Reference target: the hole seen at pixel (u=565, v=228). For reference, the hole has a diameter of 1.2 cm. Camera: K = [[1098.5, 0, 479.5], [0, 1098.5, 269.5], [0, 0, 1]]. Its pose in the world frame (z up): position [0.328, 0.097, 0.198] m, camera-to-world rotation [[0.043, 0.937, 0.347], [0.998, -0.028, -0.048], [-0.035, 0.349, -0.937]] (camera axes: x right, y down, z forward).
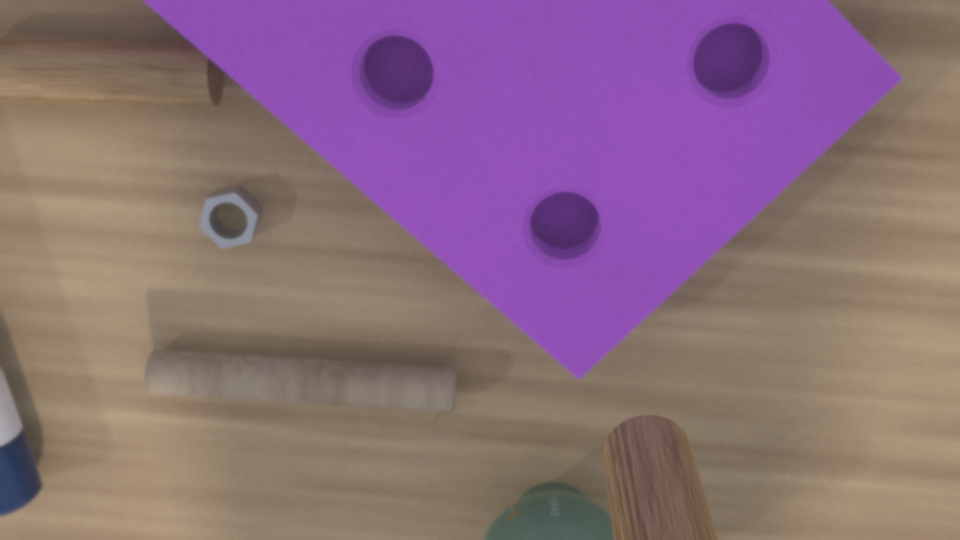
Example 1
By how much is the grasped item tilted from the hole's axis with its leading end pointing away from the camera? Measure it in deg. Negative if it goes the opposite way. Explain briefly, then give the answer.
If it were straight, the grasped item would be seen about 30° from end-on
It's seen about 30° from end-on
Its tail end leans 30 - 30 = 0°
Final answer: 0

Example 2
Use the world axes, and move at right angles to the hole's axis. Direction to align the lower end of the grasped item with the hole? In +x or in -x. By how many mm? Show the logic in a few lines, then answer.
Move right ≈ -6.0 mm, along [-0.15, 0.99, 0.00]
Move away from the camera ≈ -12.1 mm, along [0.99, 0.15, 0.00]
x: -6.0 × -0.15 + -12.1 × 0.99 = -11.1 mm
Final answer: 11.1 mm -x

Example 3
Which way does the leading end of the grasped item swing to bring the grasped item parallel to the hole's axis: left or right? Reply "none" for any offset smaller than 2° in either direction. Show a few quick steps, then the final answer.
Leading end at (647, 453)
10 mm back along its center line: (656, 498)
If it were straight, that would be at (656, 498)
The difference has a component of 0.0 px right
At about 8.81 px/mm, that's 0.0 / 8.81 = 0.0 mm
Its tail end leans asin(0.0 / 10) = 0° that way
Final answer: none

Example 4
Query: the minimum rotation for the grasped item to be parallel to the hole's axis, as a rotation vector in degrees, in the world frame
[0, 0, 0]

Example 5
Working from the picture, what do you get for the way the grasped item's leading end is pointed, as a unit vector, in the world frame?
[0.00, 0.00, -1.00]

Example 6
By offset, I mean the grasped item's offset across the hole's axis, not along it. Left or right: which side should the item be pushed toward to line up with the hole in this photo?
left

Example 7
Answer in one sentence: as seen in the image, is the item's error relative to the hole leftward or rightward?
Its error is rightward.

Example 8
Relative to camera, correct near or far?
Near

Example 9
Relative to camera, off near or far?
Far
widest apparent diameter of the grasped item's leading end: 89 px
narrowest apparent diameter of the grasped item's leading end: 77 px
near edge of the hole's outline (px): (559, 194)
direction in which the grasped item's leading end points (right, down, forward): [0.04, -0.35, 0.94]
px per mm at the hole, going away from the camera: 5.7
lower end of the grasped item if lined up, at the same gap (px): (582, 374)
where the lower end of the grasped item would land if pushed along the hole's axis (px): (611, 288)
